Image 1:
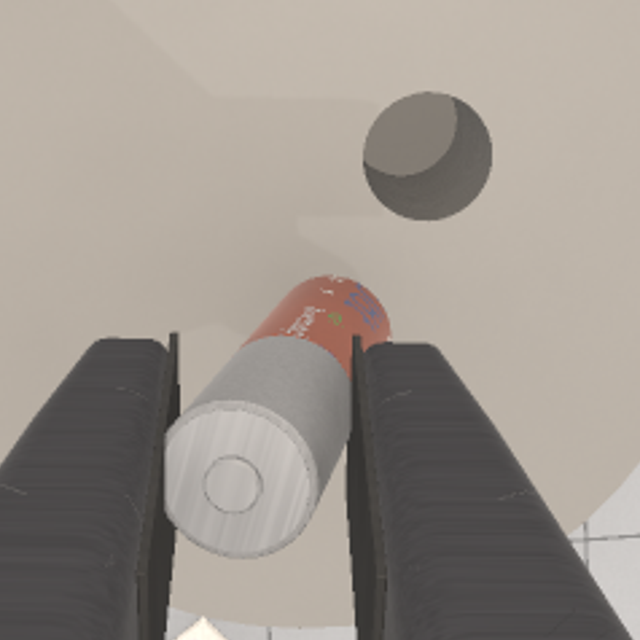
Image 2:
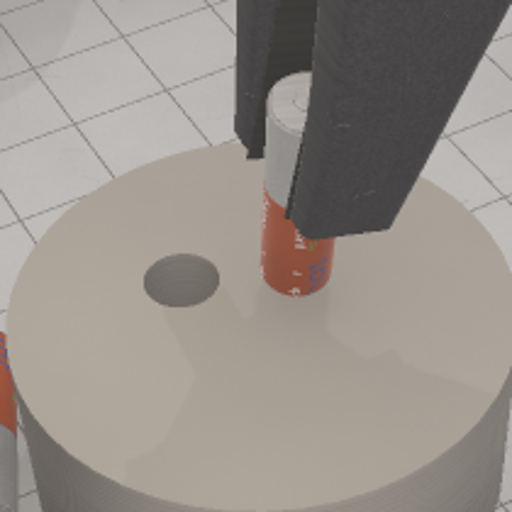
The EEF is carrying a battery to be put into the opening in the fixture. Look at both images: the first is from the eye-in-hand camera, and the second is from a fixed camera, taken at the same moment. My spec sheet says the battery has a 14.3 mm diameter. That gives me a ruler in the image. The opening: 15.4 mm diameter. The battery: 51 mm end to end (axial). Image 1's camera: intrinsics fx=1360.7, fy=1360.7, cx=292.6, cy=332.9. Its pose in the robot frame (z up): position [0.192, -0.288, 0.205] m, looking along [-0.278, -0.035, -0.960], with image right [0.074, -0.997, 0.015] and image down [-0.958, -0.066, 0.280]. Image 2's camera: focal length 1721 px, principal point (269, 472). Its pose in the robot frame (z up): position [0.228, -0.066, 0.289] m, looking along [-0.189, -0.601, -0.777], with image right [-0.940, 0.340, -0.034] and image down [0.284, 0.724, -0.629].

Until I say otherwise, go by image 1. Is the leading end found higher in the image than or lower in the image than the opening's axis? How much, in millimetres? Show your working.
Leading end at (331, 333), opening at (427, 157)
Gap along the axis ≈ 4.9 mm
Pushed straight in, it lands at (330, 322)
Its miss has a component of 164.5 px down in the image
Scale that way ≈ 8.11 px/mm
Offset = 164.5 / 8.11 = 20.3 mm
=> 20.3 mm lower

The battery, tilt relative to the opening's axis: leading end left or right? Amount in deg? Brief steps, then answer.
Leading end at (331, 333)
50 mm back along its center line: (234, 482)
If it were straight, that would be at (357, 499)
The difference has a component of 122.5 px left
At about 11.86 px/mm, that's 122.5 / 11.86 = 10.3 mm
Its tail end leans asin(10.3 / 50) = 12° that way, so its leading end points right
=> 12° right

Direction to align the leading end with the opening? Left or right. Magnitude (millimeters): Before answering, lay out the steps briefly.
Leading end at (331, 333), opening at (427, 157)
Gap along the axis ≈ 4.9 mm
Pushed straight in, it lands at (330, 322)
Its miss has a component of 94.5 px left
Scale that way ≈ 8.27 px/mm
Offset = 94.5 / 8.27 = 11.4 mm
=> 11.4 mm right

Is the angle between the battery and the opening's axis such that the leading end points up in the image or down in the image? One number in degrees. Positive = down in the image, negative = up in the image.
1
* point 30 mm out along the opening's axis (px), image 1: (461, 205)
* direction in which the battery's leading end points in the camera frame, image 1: [0.19, -0.25, 0.95]
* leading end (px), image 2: (296, 267)
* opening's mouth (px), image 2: (181, 280)
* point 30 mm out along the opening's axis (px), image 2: (169, 166)
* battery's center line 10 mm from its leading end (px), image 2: (298, 237)
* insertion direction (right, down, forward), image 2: [0.03, 0.63, 0.78]
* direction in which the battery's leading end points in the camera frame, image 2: [-0.03, 0.46, 0.89]
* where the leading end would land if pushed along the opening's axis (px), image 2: (296, 285)

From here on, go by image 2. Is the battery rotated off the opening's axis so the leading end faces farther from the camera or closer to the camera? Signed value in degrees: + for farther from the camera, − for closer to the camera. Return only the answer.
12

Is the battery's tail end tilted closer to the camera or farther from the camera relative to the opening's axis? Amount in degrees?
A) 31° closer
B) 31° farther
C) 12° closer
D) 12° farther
C
